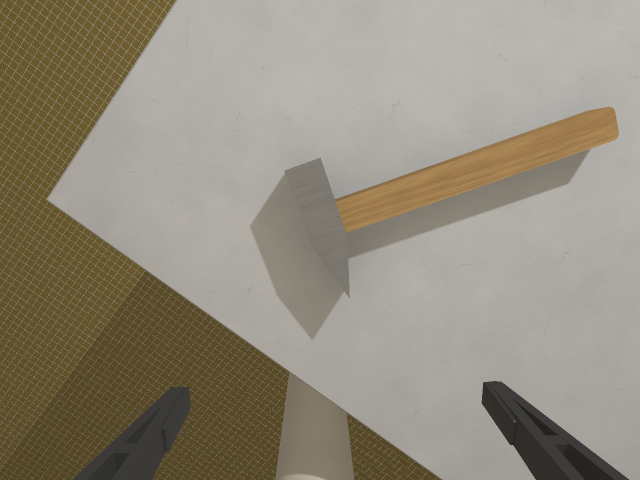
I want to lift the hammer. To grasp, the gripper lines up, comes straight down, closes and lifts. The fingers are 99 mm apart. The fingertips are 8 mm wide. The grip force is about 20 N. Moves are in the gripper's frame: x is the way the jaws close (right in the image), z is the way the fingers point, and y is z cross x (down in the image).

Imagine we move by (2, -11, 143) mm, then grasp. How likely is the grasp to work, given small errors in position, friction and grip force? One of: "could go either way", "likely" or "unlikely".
could go either way
